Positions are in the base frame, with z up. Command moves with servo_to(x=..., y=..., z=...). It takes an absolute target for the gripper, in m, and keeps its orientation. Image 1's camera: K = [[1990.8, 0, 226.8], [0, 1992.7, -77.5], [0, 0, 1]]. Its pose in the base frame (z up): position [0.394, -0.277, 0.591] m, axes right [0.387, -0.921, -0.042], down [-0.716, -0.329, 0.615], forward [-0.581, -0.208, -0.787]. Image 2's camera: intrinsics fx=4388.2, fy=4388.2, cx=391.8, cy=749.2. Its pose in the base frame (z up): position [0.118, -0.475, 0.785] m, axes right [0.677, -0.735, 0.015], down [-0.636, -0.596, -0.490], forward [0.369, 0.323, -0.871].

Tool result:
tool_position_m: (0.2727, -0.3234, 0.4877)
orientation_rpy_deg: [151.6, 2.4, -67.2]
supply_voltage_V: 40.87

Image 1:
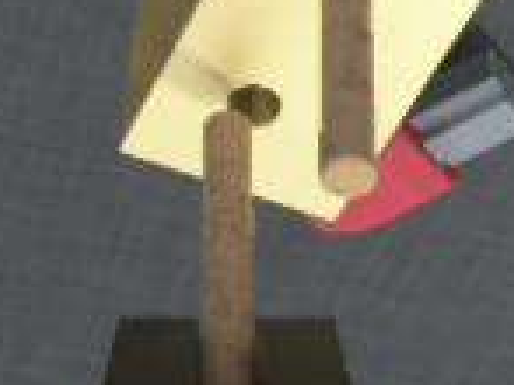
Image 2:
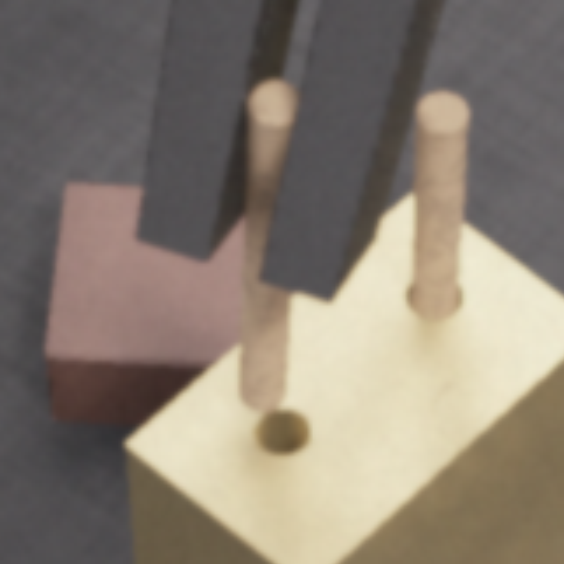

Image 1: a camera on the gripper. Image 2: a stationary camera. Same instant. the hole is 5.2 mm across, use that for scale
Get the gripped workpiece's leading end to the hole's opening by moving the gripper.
servo_to(x=0.2727, y=-0.3259, z=0.4842)
